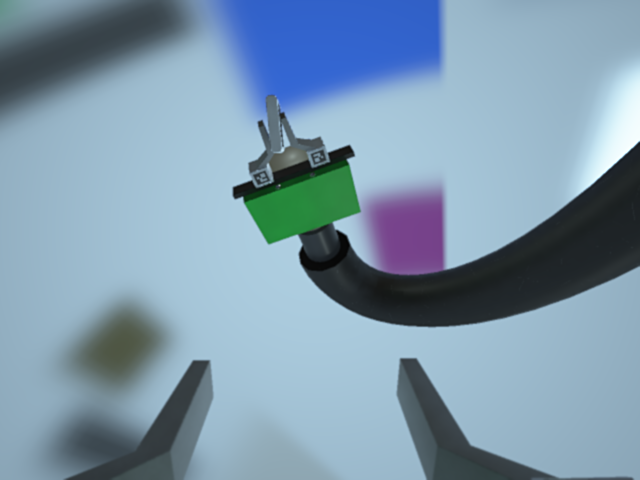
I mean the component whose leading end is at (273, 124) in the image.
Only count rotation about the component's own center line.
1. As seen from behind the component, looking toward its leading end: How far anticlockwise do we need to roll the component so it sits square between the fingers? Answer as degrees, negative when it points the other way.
-15
